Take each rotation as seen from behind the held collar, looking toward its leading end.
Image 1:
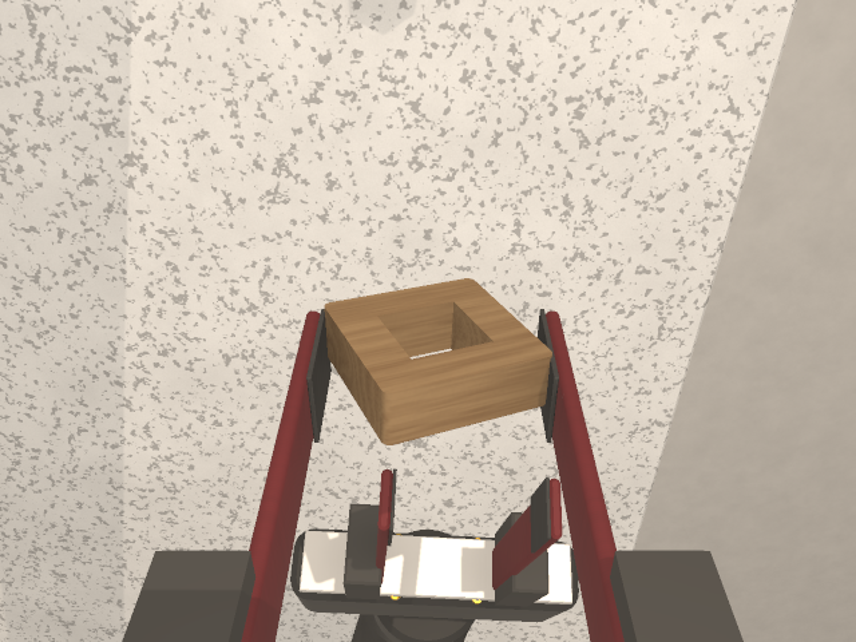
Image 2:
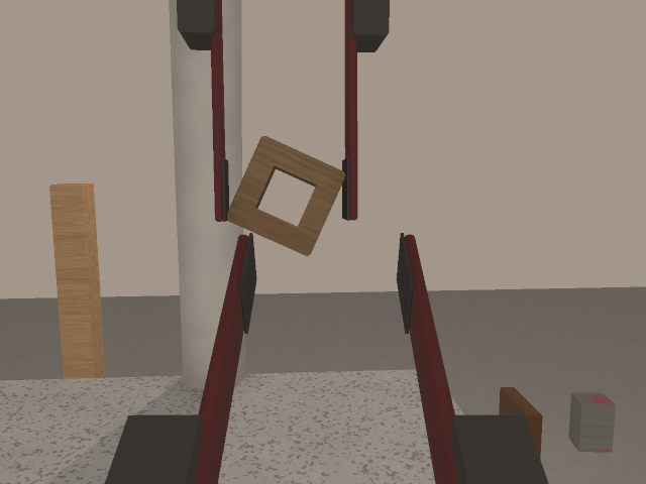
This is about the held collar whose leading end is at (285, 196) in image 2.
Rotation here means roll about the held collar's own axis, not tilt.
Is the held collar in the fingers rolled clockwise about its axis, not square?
No
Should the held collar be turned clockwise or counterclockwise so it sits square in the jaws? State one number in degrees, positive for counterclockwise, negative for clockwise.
-25
